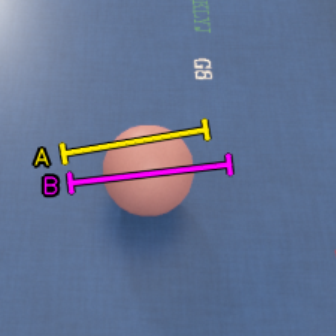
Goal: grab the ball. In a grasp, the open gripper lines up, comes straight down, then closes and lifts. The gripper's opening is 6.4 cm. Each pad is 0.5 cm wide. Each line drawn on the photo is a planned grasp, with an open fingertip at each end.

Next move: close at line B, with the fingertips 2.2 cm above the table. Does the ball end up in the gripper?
Yes.
